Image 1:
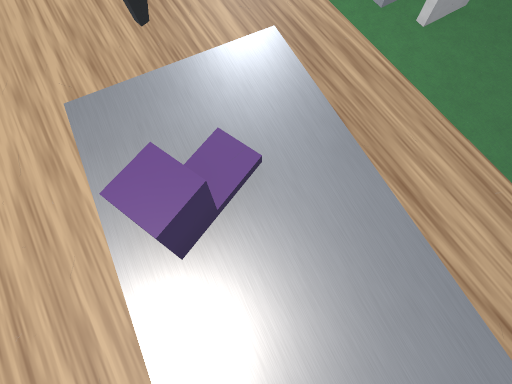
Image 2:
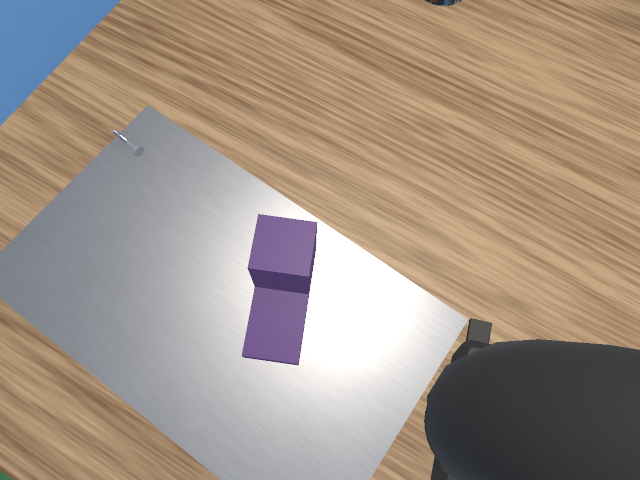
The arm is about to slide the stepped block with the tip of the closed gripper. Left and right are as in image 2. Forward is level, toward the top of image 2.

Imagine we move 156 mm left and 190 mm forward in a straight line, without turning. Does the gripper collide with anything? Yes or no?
Yes
